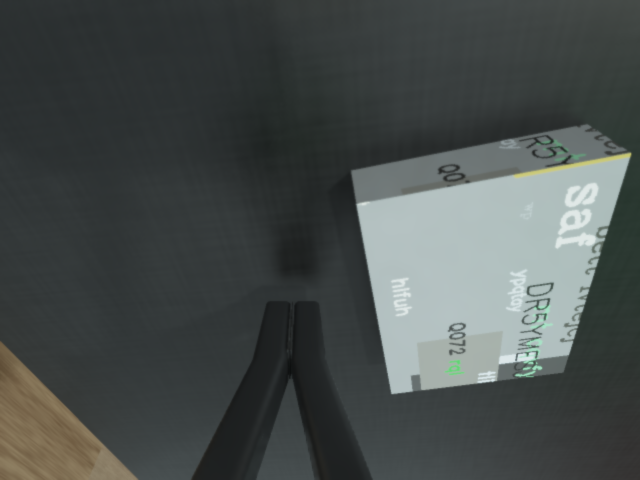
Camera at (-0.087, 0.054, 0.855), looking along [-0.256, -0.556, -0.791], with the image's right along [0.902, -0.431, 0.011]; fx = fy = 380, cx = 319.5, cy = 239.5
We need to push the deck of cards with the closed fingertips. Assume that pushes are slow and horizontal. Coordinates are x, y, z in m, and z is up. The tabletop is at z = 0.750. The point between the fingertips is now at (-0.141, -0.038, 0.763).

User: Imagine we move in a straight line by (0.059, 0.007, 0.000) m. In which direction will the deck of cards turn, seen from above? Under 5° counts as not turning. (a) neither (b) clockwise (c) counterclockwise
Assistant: b

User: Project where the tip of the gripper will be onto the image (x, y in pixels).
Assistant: (449, 247)

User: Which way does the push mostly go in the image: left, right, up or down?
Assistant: right

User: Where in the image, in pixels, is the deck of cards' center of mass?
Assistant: (470, 284)

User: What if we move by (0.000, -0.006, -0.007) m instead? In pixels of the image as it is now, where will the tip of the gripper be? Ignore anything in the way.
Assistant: (300, 309)

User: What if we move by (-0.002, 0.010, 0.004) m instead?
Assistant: (274, 308)
